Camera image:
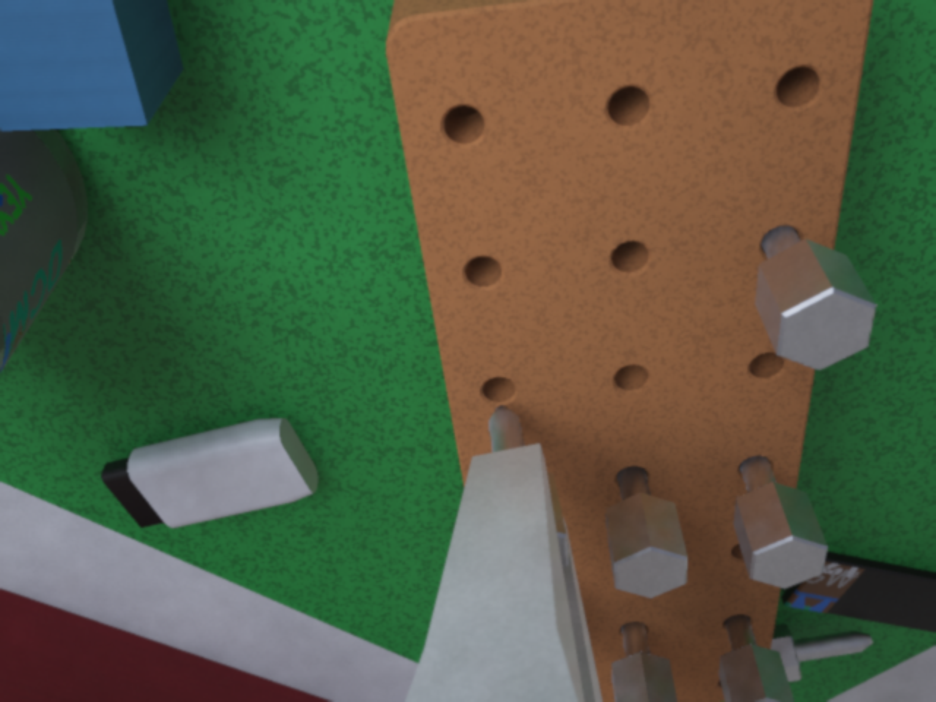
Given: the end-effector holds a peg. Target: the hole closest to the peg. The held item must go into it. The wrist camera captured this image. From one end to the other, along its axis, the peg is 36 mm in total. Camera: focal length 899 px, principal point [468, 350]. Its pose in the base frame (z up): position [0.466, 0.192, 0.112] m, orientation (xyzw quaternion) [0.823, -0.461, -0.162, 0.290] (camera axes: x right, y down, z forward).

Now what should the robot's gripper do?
Tilt the peg's back end 5° left, pivoting on its tip. Move the peg 2.5 mm to the near side. Then guide it straight in.
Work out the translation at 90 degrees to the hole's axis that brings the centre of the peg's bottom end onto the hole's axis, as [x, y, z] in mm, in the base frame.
[1.8, 1.8, 0.0]
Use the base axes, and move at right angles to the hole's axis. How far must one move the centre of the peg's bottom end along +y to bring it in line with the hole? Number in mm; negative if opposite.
1.8
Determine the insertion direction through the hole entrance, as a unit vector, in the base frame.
[0.00, 0.00, -1.00]
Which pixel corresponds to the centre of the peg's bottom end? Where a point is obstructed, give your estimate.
[502, 410]
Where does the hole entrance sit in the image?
[499, 391]
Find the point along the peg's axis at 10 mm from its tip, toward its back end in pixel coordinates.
[508, 446]
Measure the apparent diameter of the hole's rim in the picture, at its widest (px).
33 px
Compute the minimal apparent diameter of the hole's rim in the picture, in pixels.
25 px
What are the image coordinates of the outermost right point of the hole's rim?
[515, 390]
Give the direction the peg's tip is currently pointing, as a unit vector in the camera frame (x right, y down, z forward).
[-0.08, -0.62, 0.78]
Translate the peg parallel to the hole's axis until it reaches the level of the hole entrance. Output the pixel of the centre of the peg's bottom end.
[501, 401]
